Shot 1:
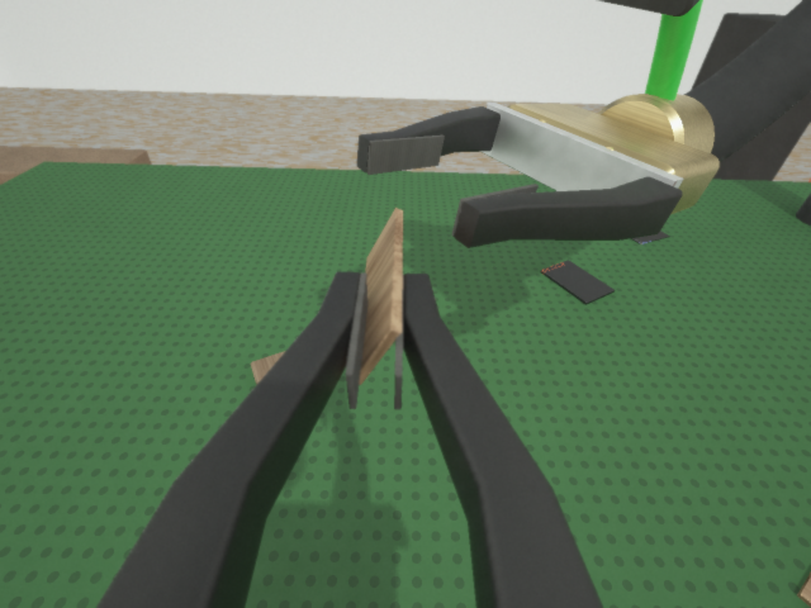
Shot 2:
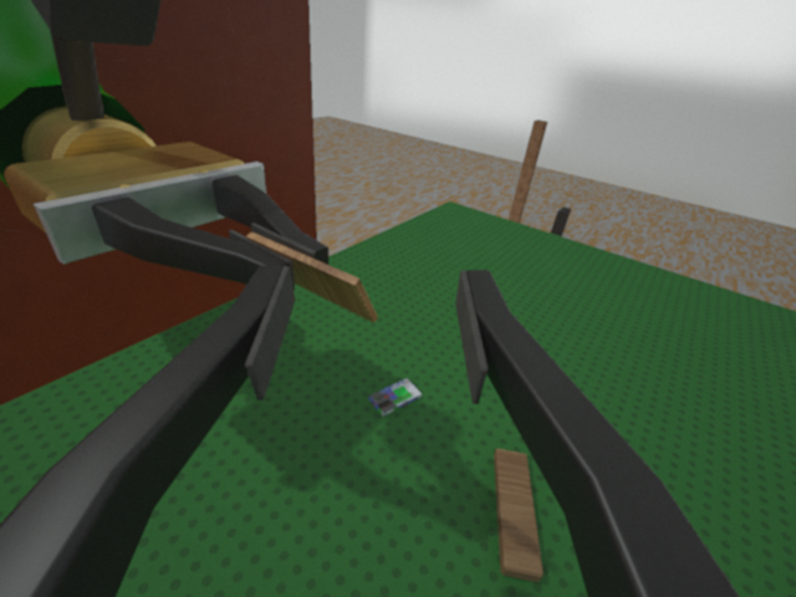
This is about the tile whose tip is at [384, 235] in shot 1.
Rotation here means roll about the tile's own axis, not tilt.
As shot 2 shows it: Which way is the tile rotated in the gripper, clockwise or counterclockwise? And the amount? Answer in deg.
counterclockwise, 27°
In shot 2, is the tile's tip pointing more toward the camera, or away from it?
toward
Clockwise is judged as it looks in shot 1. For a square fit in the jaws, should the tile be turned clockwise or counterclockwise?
counterclockwise
